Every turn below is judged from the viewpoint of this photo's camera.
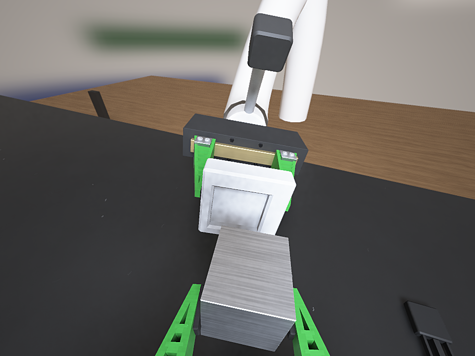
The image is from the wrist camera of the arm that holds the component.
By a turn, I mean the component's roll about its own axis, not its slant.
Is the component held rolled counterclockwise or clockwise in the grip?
clockwise
